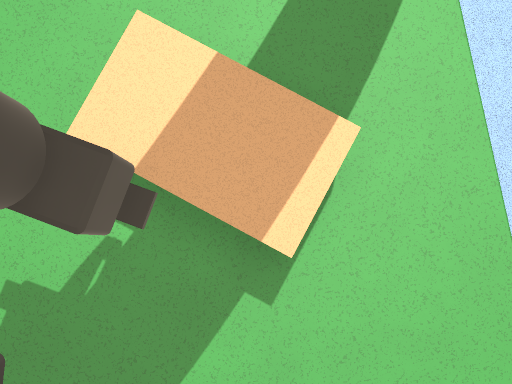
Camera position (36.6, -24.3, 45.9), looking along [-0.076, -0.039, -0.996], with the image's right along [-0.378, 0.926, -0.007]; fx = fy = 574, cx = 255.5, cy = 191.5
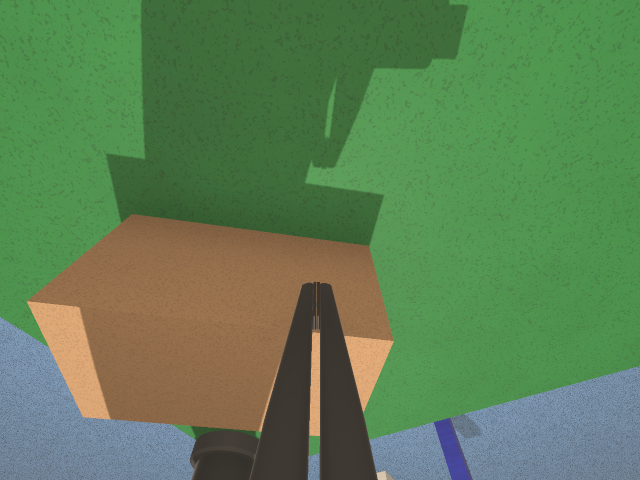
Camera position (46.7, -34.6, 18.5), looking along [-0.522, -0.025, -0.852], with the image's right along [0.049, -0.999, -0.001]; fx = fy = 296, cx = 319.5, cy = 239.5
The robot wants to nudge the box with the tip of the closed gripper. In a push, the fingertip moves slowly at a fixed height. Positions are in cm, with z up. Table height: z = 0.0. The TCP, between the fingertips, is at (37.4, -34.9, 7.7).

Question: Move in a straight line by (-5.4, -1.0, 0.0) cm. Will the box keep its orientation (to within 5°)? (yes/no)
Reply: no
